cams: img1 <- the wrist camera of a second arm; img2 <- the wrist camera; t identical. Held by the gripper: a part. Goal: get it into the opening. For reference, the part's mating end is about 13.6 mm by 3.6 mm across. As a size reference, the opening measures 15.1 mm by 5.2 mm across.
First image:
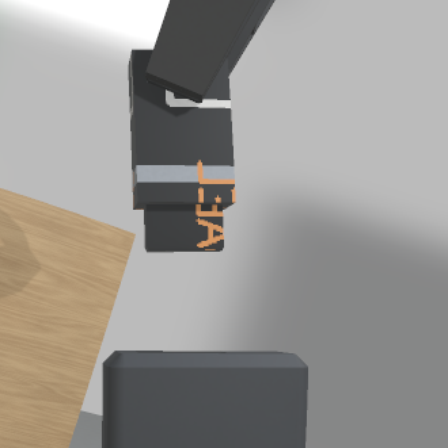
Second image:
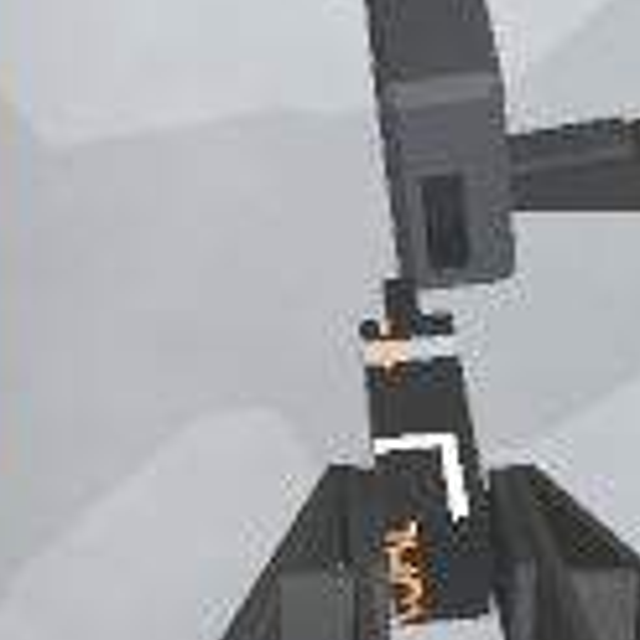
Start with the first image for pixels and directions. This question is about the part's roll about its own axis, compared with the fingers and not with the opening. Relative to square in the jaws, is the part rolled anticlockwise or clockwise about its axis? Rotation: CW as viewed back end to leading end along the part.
anticlockwise
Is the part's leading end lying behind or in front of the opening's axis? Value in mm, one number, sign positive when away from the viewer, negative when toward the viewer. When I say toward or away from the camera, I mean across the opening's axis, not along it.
7
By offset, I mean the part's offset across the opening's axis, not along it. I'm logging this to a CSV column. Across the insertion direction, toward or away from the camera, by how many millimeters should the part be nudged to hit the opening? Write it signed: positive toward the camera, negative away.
7
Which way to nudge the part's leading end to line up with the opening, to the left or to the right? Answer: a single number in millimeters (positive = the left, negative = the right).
0
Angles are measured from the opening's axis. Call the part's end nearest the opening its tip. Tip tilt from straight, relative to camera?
2° away from the camera.
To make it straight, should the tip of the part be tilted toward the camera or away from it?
The tip should be tilted 2° toward the camera.
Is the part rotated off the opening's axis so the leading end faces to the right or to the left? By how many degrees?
right, 1 degree
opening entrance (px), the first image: [181, 351]
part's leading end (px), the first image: [184, 251]
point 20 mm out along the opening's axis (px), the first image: [181, 232]
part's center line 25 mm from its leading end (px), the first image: [179, 114]
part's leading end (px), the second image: [400, 318]
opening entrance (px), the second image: [446, 223]
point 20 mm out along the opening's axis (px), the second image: [463, 338]
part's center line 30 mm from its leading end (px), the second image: [433, 527]
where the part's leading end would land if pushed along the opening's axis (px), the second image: [389, 219]
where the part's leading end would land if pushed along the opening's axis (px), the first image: [184, 350]
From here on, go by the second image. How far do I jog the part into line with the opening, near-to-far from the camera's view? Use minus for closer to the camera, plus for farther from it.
+2 mm
